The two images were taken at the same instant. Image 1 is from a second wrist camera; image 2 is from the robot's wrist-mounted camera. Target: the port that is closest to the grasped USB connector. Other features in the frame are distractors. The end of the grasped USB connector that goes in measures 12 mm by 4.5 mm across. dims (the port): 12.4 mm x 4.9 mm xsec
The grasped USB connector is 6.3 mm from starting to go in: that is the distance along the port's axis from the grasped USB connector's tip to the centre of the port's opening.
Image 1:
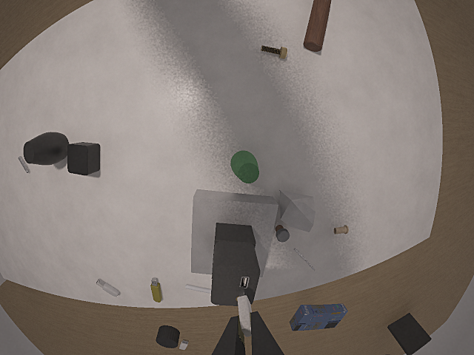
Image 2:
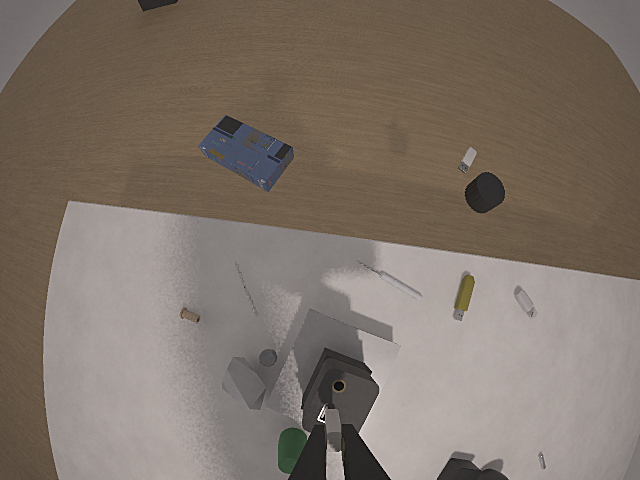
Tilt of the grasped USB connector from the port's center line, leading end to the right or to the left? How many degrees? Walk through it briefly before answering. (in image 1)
Leading end at (242, 291)
30 mm back along its center line: (246, 317)
If it were straight, that would be at (245, 317)
The difference has a component of 0.6 px to the right
At about 1.36 px/mm, that's 0.6 / 1.36 = 0.4 mm
Its rear end leans asin(0.4 / 30) = 1° that way, so its leading end points to the left
Answer: left, 1 degree

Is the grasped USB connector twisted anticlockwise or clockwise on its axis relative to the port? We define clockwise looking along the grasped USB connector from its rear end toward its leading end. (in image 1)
anticlockwise

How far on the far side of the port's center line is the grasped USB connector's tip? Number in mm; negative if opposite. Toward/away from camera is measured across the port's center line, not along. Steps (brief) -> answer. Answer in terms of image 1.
Image 1: leading end at (242, 291), port at (244, 282)
Image 2: leading end at (330, 411), port at (325, 413)
Let g be the gap along the axis, d the offset away from image 1's camera, and s the offset to the right in image 1
s ≈ -2.3 mm
In image 1 it looks 7.3 mm out along the axis: 0.69 g + 0.73 d + 0.01 s = 7.3
In image 2 it looks -0.6 mm out along the axis: 0.38 g - 0.89 d - 0.25 s = -0.6
Solving: g = 6.3 mm, d = 4.0 mm
Answer: +4.0

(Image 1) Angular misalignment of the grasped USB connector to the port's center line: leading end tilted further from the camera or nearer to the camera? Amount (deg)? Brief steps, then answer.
If it were straight, the grasped USB connector would be seen about 46° from end-on
It's seen about 45° from end-on
Its rear end leans 46 - 45 = 1° nearer to the camera, so its leading end points further from the camera
Answer: further, 1 degree
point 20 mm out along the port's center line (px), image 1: (246, 299)
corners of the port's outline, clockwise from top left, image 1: (242, 277), (248, 277), (246, 287), (240, 287)
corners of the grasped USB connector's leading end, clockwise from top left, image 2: (327, 403), (334, 403), (334, 419), (327, 419)
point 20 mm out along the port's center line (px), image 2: (326, 424)
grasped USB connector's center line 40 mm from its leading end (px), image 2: (333, 438)
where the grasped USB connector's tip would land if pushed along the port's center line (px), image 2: (330, 408)
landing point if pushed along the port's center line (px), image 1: (242, 286)
